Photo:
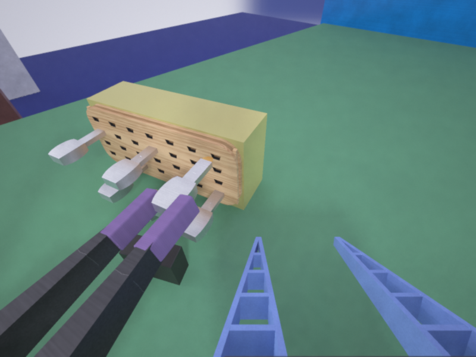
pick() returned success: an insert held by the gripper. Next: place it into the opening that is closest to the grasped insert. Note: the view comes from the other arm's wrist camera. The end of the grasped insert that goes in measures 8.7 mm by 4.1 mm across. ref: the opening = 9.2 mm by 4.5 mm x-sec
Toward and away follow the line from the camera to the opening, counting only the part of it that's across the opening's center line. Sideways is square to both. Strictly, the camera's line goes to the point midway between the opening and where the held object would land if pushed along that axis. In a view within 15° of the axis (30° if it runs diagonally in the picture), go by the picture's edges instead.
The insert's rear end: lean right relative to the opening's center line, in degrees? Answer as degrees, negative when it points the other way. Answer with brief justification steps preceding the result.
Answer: Tip at (210, 158)
50 mm back along its center line: (171, 201)
If it were straight, that would be at (171, 201)
The difference has a component of 0.1 px right
At about 1.52 px/mm, that's 0.1 / 1.52 = 0.1 mm
Its rear end leans asin(0.1 / 50) = 0° that way
Answer: 0
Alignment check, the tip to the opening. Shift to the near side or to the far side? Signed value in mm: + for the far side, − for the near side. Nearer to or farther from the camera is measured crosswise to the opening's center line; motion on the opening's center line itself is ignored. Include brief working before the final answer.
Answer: Tip at (210, 158), opening at (215, 157)
Gap along the axis ≈ 6.0 mm
Pushed straight in, it lands at (214, 153)
Its miss has a component of 1.8 px to the near side
Scale that way ≈ 0.78 px/mm
Offset = 1.8 / 0.78 = 2.3 mm
Answer: 2.3
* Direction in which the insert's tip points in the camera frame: [0.45, -0.64, 0.63]
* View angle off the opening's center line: 50°
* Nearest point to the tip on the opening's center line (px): (211, 161)
